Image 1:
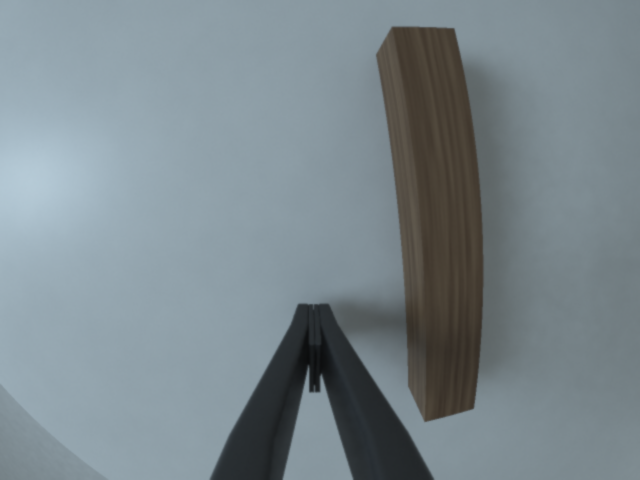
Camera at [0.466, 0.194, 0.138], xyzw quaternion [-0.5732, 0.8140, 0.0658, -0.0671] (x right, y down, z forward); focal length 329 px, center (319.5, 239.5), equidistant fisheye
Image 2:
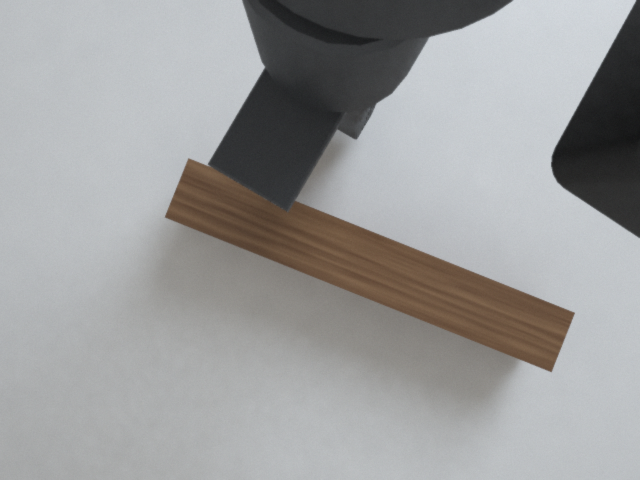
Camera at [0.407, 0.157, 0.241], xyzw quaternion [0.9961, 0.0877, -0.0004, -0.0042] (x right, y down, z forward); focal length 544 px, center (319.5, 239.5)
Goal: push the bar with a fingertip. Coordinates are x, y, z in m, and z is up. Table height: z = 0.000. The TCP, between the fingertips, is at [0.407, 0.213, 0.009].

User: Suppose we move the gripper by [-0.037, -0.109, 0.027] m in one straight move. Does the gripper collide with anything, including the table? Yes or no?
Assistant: Yes
